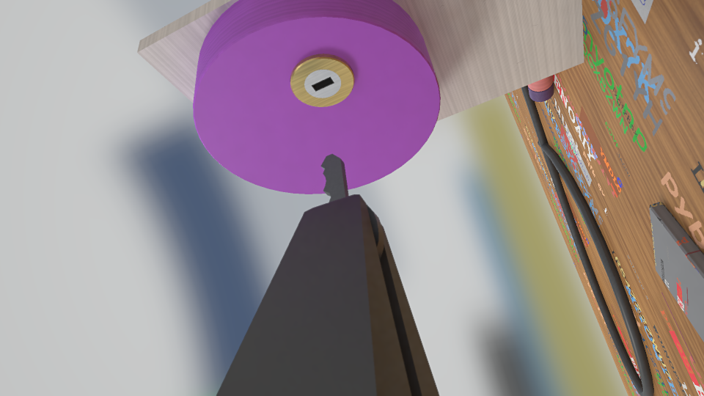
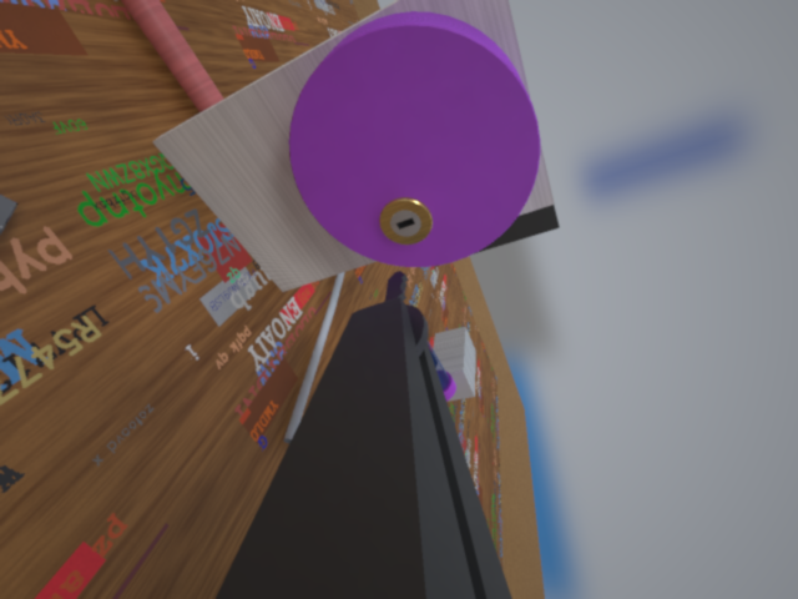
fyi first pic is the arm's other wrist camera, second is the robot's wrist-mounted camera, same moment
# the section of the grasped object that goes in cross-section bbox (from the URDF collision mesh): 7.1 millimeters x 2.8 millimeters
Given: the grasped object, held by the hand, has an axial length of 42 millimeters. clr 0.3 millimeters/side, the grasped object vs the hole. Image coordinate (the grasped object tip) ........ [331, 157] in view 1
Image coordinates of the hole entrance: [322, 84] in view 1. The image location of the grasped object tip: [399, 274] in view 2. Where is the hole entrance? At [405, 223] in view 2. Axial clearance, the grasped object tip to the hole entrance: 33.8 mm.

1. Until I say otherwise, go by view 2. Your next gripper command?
It's lined up and straight, so push it straight in.

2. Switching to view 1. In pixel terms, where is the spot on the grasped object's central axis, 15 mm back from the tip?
[335, 196]

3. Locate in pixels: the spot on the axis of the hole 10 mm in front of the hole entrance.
[325, 103]

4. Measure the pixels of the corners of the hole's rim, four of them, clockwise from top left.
[311, 85], [330, 76], [334, 82], [315, 91]

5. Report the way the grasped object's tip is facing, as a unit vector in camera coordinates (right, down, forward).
[-0.12, -0.81, 0.57]

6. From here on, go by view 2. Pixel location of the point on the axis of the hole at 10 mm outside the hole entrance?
[403, 237]

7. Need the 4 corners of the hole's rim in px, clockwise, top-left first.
[395, 223], [412, 217], [415, 223], [399, 229]

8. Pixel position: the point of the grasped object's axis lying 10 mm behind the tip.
[396, 292]

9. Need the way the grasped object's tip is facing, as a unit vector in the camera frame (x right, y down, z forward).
[0.08, -0.69, 0.72]

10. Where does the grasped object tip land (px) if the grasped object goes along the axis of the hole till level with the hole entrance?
[405, 223]

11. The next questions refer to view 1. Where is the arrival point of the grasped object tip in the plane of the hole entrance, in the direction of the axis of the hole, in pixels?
[322, 84]

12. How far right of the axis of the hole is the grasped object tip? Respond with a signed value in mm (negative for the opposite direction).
0
